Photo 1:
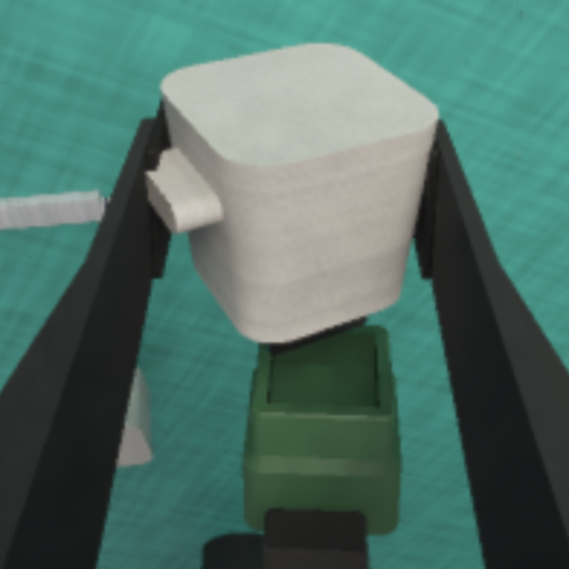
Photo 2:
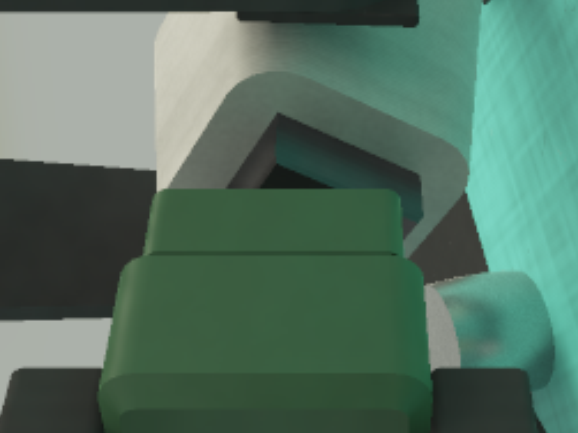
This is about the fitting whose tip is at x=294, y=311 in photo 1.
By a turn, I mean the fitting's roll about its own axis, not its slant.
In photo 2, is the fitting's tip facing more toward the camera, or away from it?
Toward
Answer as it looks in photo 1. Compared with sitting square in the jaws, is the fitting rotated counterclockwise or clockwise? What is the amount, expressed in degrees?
Counterclockwise, 27.3°
